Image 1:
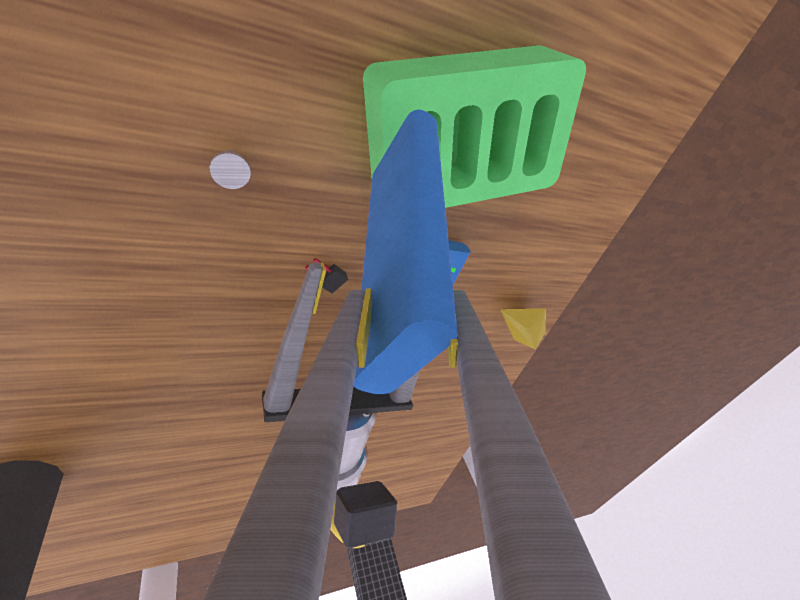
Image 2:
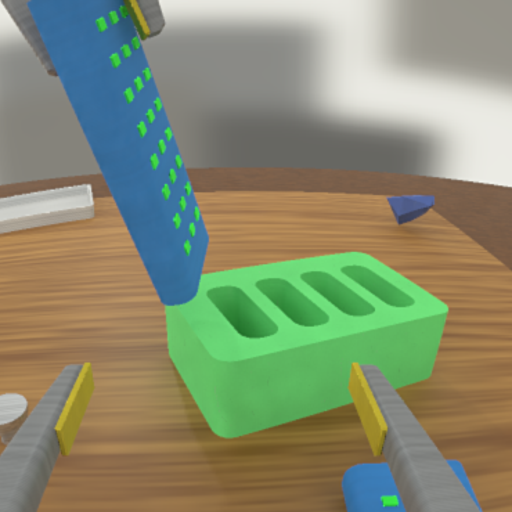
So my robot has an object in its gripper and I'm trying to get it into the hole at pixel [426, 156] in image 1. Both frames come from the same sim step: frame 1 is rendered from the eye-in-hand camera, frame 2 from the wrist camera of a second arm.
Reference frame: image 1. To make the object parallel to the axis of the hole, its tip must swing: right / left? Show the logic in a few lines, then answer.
Tip at [402, 153]
50 mm back along its center line: [402, 219]
If it were straight, that would be at [441, 201]
The difference has a component of 37.3 px left
At about 2.38 px/mm, that's 37.3 / 2.38 = 15.7 mm
Its back end leans asin(15.7 / 50) = 18° that way, so its tip points right
Answer: left

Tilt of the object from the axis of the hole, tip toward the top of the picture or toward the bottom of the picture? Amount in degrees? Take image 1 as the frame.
up, 8°

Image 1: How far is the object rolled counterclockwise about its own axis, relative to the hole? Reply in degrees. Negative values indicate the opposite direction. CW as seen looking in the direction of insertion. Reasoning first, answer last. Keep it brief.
Across its tip, its midline runs from [389, 145] to [416, 160]
Matched to the hole, that would run from [387, 153] to [418, 153]
So it's rolled about 30° clockwise
Answer: -30

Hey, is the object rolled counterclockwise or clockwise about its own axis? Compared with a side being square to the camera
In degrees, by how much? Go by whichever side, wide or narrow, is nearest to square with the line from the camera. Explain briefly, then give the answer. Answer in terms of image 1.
Across its tip, its midline runs from [389, 145] to [416, 160]
Square to the camera, that would run from [387, 152] to [418, 153]
So it's rolled about 29° clockwise
Answer: clockwise, 29°

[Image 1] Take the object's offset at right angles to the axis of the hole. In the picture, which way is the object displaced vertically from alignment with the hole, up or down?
Up

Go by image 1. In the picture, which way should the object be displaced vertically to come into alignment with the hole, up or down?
Down

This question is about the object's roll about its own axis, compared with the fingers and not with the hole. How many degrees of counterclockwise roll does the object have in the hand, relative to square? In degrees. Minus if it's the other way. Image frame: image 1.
-30
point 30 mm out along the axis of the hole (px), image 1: [447, 180]
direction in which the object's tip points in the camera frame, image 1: [0.00, -0.77, 0.64]
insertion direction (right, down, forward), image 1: [-0.32, -0.64, 0.70]
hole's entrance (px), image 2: [240, 309]
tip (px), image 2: [186, 266]
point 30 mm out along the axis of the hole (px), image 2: [240, 241]
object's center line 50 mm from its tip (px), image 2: [143, 159]
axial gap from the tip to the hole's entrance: 17.8 mm
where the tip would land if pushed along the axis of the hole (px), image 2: [187, 305]
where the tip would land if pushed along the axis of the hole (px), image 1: [392, 139]
